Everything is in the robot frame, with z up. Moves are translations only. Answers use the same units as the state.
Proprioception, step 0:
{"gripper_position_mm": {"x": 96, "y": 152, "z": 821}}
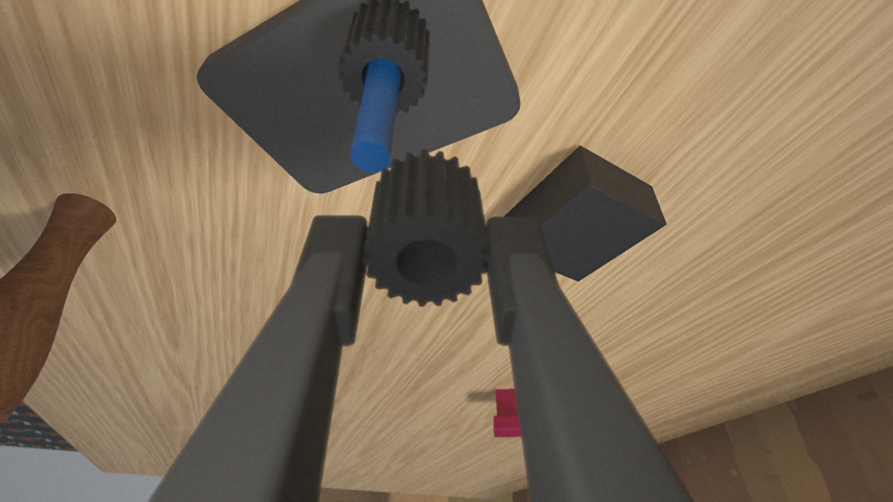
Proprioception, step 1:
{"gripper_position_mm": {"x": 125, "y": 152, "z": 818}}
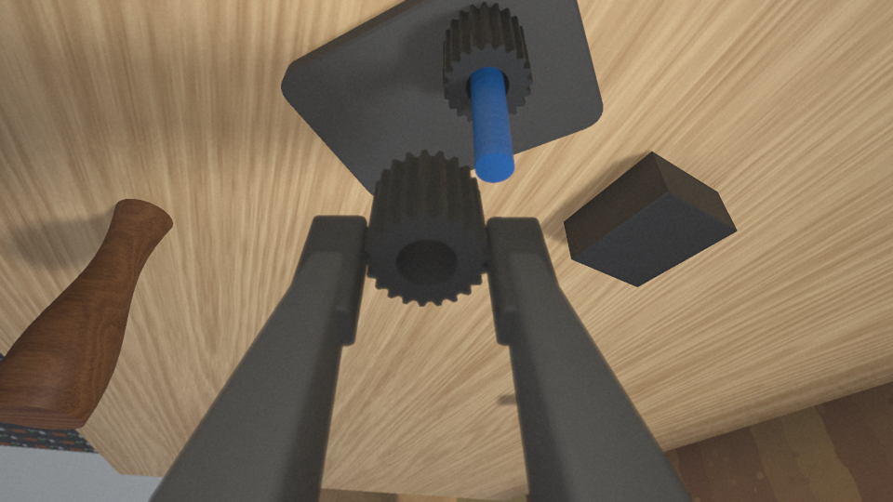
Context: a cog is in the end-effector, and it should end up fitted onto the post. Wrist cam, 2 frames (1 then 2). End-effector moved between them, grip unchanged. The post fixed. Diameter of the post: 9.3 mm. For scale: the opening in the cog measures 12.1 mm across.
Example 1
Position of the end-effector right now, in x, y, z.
{"x": 125, "y": 152, "z": 818}

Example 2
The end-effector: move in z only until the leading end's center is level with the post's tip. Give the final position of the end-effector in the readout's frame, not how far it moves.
{"x": 125, "y": 152, "z": 814}

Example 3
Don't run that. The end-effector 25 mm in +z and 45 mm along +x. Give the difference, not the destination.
{"x": 45, "y": 0, "z": 25}

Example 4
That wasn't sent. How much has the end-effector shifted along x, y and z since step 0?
{"x": 29, "y": 0, "z": -3}
